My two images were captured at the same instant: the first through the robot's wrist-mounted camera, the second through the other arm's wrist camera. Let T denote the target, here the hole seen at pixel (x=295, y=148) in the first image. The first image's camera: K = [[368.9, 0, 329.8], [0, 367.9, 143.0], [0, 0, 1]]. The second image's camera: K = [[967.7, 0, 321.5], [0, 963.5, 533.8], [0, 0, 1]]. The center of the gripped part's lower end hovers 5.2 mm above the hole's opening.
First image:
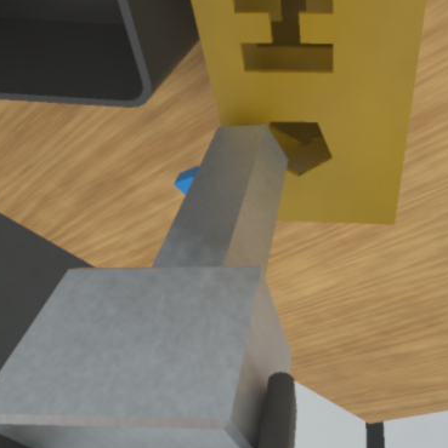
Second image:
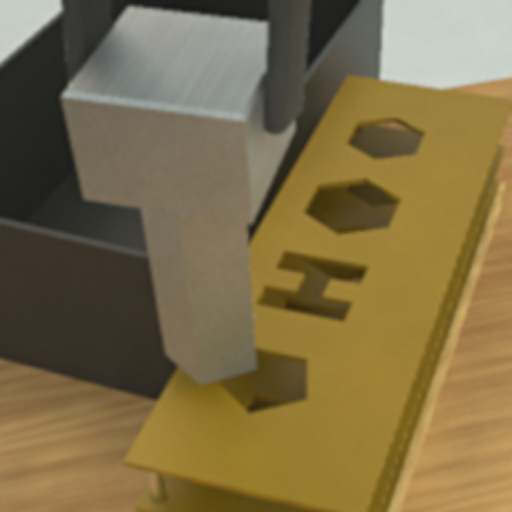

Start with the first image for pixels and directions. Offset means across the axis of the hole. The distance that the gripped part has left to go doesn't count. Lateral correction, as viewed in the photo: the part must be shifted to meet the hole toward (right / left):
Right

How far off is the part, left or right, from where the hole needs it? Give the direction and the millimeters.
16 mm left

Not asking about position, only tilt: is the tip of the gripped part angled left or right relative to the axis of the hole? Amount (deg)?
1 deg left

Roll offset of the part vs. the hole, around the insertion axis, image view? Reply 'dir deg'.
ccw 4
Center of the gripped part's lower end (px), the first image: [249, 151]
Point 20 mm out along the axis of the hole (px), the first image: [288, 184]
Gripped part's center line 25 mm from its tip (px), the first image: [232, 201]
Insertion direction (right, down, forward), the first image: [0.05, -0.61, 0.79]
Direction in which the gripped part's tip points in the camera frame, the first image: [0.04, -0.62, 0.78]
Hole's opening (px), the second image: [266, 379]
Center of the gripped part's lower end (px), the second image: [215, 351]
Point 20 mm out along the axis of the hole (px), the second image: [263, 326]
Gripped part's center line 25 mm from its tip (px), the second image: [207, 283]
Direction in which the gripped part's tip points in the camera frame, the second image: [0.00, 0.60, 0.80]
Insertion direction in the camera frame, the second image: [0.00, 0.61, 0.79]
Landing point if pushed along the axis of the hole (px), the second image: [216, 364]
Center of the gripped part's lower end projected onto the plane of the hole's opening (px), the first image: [252, 143]

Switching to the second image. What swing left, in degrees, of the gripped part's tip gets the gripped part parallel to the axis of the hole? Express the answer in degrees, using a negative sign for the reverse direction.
0
